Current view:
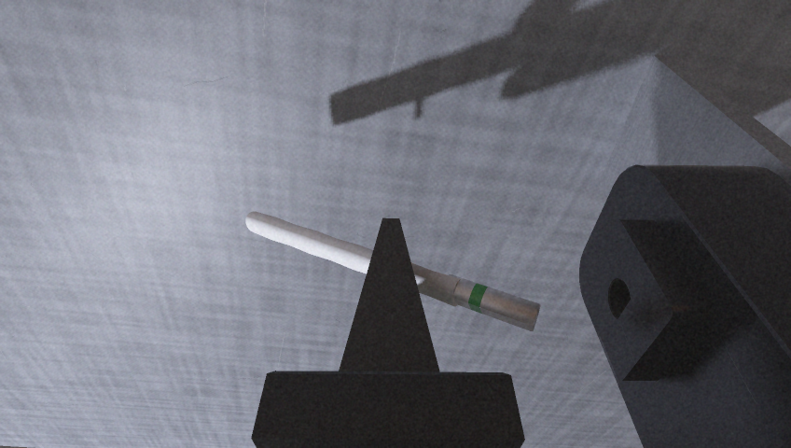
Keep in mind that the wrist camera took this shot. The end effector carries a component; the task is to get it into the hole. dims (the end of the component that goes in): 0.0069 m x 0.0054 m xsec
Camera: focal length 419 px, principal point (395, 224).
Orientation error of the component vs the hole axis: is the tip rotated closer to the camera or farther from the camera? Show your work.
If it were straight, the component would be seen about 71° from end-on
It's seen about 93° from end-on
Its tail end leans 93 - 71 = 22° farther from the camera, so its tip points closer to the camera
Answer: closer
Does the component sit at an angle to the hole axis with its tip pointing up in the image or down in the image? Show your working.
Tip at (535, 320)
50 mm back along its center line: (337, 250)
If it were straight, that would be at (292, 318)
The difference has a component of 72.1 px up in the image
At about 4.39 px/mm, that's 72.1 / 4.39 = 16.4 mm
Its tail end leans asin(16.4 / 50) = 19° that way, so its tip points down in the image
Answer: down
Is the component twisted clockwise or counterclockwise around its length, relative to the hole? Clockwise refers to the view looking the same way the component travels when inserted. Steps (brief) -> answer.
Across its tip, its midline runs from (531, 332) to (539, 308)
Matched to the hole, that would run from (532, 330) to (539, 310)
So it's rolled about 25° clockwise
Answer: clockwise
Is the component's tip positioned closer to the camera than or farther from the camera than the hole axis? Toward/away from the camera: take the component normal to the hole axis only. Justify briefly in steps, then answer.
Tip at (535, 320), hole at (618, 299)
Gap along the axis ≈ 11.3 mm
Pushed straight in, it lands at (590, 320)
Its miss has a component of 29.9 px farther from the camera
Scale that way ≈ 2.59 px/mm
Offset = 29.9 / 2.59 = 11.5 mm
Answer: farther
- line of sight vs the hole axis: 62°
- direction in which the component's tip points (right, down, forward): [0.87, 0.26, -0.41]
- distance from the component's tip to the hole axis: 12.3 mm
